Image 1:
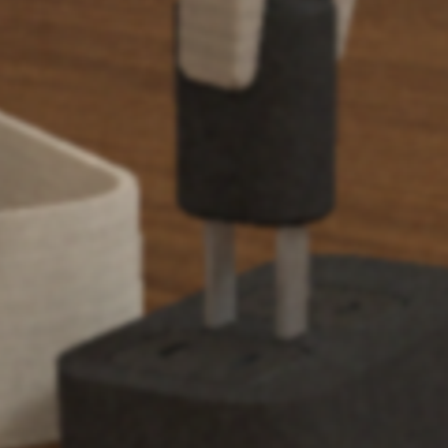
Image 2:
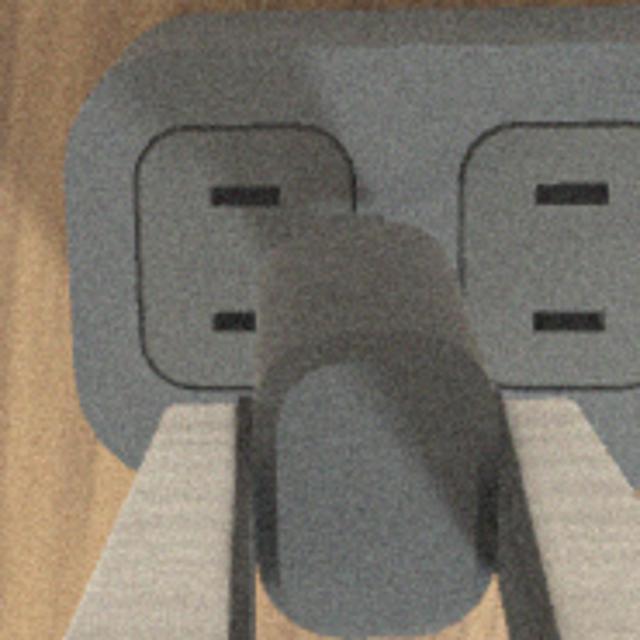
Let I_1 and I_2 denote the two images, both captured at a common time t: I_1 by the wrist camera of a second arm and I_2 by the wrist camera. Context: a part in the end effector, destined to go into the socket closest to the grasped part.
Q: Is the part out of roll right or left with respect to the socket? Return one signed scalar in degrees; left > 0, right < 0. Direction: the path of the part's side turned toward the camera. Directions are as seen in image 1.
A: 0
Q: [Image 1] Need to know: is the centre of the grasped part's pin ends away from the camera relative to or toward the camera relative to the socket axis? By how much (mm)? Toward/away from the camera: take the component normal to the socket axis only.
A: 7.4 mm away
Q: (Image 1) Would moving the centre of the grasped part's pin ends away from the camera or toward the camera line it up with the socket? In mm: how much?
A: 7.4 mm toward
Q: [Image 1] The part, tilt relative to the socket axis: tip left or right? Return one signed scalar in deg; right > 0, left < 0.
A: -1
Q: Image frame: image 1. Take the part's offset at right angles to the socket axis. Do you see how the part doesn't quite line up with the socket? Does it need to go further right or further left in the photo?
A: It needs to go further left.
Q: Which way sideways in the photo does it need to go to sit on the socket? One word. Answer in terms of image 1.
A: left
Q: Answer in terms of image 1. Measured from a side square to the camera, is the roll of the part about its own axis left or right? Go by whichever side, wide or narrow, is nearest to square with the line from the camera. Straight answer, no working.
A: left
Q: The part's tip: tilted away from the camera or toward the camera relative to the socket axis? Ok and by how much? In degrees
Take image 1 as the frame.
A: 2 degrees toward
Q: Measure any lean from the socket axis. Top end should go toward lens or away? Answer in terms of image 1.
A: toward
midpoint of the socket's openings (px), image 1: (208, 355)
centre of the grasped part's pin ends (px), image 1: (255, 330)
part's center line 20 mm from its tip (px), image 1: (255, 200)
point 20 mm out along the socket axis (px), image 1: (204, 224)
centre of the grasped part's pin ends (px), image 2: (349, 284)
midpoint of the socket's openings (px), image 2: (246, 260)
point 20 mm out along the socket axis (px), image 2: (231, 324)
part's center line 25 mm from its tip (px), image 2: (361, 373)
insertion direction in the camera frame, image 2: [0.06, -0.24, 0.97]
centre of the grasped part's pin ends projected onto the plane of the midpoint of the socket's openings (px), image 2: (350, 280)
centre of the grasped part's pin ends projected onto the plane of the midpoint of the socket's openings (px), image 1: (255, 339)
